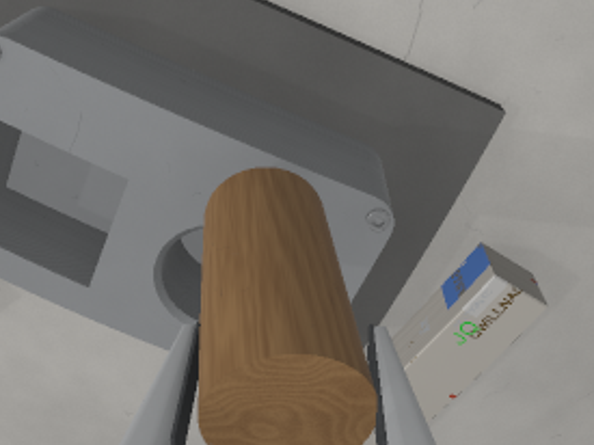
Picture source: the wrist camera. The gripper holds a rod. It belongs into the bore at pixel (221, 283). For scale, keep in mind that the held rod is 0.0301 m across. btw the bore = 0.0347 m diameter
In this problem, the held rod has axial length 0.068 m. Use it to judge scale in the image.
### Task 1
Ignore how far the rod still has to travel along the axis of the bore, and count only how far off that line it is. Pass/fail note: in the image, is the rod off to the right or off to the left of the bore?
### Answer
Off to the right
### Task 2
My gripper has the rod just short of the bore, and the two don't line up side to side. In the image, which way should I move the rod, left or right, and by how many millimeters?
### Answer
Left, 8 mm
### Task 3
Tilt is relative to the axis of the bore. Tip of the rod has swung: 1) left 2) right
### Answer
1
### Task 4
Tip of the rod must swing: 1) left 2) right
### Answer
2
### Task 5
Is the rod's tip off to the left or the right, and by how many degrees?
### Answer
The left, 7°
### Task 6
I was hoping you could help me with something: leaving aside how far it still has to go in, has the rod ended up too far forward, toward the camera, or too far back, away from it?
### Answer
forward
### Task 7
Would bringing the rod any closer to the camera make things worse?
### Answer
Yes
